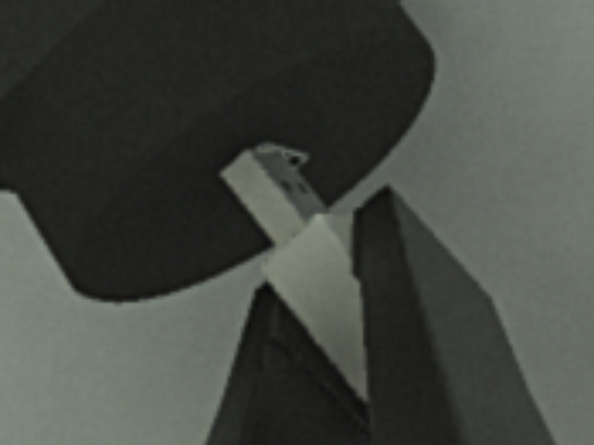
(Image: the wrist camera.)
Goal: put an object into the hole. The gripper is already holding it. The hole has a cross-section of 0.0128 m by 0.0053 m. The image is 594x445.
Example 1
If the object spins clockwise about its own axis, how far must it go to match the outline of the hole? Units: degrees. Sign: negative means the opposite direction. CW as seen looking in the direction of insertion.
-1
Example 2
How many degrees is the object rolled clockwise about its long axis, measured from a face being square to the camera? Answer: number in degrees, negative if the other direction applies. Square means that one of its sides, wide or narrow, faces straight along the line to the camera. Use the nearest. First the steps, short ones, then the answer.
Across its tip, its midline runs from (239, 176) to (265, 151)
Square to the camera, that would run from (237, 175) to (267, 151)
So it's rolled about 15° counterclockwise
So: -15
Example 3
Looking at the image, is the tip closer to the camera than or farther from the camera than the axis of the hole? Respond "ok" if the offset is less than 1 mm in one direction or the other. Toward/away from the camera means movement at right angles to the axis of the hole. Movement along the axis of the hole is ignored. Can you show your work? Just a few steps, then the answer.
Tip at (252, 163), hole at (268, 165)
Gap along the axis ≈ 1.8 mm
Pushed straight in, it lands at (244, 151)
Its miss has a component of 24.5 px closer to the camera
Scale that way ≈ 2.93 px/mm
Offset = 24.5 / 2.93 = 8.4 mm
So: Closer
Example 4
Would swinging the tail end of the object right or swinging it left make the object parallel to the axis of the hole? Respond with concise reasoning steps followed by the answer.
Tip at (252, 163)
20 mm back along its center line: (354, 292)
If it were straight, that would be at (343, 298)
The difference has a component of 13.1 px right
At about 8.63 px/mm, that's 13.1 / 8.63 = 1.5 mm
Its tail end leans asin(1.5 / 20) = 4° that way, so its tip points left
So: Left
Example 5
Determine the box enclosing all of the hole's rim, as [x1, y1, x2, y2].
[230, 145, 304, 183]
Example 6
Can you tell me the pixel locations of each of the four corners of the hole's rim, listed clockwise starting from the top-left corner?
(230, 172), (261, 145), (304, 158), (274, 183)
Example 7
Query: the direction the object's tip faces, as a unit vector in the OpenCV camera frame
[-0.61, -0.76, 0.22]
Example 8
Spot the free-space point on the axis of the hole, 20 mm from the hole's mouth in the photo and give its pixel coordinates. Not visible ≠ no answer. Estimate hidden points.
(354, 292)
